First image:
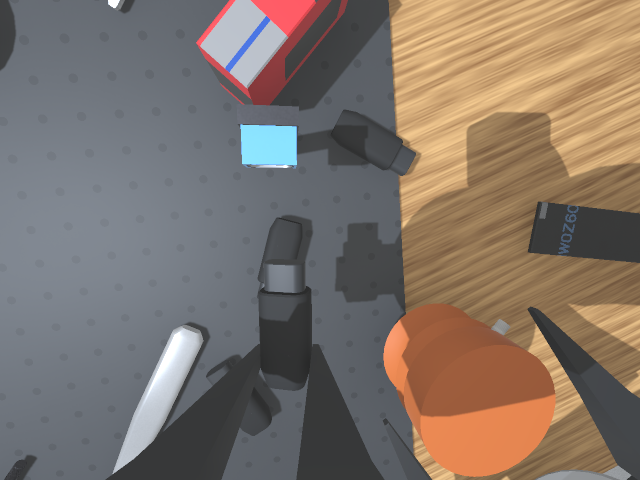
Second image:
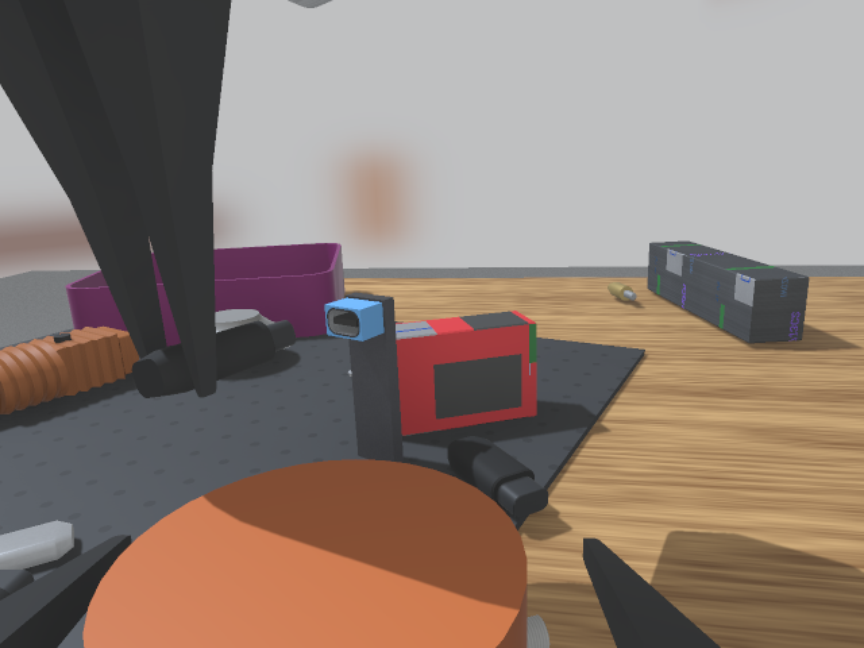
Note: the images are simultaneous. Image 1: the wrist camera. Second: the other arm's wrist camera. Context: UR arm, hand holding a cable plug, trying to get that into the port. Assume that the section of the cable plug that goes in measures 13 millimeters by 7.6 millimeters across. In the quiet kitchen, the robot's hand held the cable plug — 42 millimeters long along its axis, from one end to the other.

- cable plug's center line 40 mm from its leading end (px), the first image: [286, 377]
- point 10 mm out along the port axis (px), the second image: [321, 330]
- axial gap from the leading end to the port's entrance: 30.0 mm
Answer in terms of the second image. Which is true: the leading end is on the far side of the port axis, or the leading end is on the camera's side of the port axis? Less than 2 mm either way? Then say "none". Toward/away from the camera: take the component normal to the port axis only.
camera's side
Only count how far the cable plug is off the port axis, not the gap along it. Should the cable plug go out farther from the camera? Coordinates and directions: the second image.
Yes
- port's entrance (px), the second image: [343, 322]
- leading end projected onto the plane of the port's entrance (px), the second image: [350, 311]
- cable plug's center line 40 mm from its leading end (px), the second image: [153, 376]
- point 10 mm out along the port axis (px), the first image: [271, 198]
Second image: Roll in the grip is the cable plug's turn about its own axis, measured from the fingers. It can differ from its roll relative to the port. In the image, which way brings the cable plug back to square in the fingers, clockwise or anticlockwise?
clockwise
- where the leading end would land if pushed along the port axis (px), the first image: [282, 165]
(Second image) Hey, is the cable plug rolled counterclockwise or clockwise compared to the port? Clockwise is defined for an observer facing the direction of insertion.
counterclockwise
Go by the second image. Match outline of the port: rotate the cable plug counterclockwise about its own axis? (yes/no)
no
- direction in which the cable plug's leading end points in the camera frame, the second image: [0.58, -0.24, 0.78]
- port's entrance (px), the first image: [270, 166]
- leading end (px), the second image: [280, 334]
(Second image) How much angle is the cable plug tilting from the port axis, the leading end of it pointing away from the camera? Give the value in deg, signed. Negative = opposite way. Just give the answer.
0
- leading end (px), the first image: [284, 261]
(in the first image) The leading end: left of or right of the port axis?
right
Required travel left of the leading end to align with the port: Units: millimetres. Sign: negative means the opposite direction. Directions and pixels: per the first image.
3.7
